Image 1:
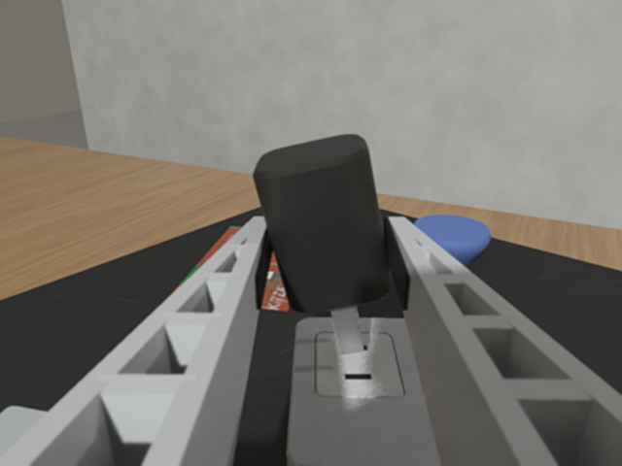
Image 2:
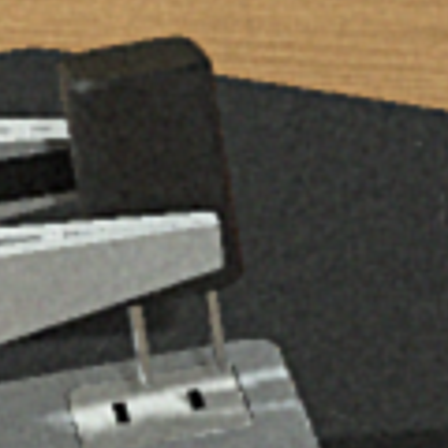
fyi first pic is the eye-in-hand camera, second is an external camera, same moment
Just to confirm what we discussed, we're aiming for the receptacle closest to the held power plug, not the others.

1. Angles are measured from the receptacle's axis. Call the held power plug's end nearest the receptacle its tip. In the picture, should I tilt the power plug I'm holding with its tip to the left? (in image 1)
Yes
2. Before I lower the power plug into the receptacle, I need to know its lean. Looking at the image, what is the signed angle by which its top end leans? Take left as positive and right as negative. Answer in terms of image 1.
12°
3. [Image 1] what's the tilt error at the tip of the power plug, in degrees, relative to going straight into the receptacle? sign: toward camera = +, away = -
-2°
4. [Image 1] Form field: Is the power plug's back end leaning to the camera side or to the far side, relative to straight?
The back end leans 2° to the camera side.
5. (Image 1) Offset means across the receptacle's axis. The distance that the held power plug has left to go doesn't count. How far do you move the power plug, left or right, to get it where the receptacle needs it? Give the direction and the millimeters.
1.7 mm right
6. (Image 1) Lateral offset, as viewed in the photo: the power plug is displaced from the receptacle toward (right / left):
Left
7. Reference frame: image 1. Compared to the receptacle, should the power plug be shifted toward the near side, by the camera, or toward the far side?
Toward the near side, 4.8 mm.
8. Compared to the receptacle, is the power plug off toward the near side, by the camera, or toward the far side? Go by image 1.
Toward the far side, 4.8 mm.
